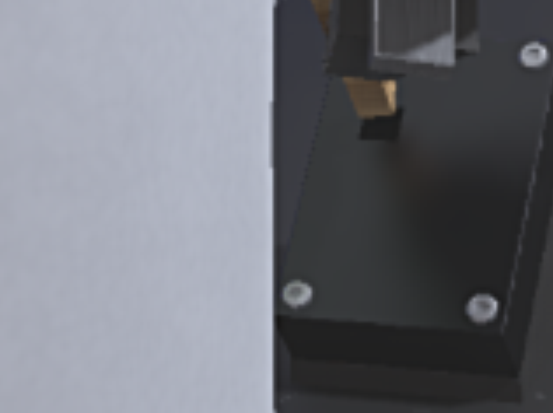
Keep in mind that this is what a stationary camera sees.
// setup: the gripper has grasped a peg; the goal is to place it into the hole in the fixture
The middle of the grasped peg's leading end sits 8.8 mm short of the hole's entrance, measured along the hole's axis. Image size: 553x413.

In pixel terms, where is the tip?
(377, 101)
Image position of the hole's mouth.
(381, 123)
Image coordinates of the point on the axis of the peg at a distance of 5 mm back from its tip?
(372, 89)
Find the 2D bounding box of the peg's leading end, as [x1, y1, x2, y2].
[359, 84, 394, 118]
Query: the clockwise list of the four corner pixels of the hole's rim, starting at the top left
(366, 105), (404, 107), (397, 141), (358, 139)
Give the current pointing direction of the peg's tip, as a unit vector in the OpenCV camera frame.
[0.29, 0.57, 0.77]
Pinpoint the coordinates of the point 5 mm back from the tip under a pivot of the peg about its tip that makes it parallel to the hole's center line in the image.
(372, 89)
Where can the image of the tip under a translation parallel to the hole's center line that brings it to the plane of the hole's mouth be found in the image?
(385, 121)
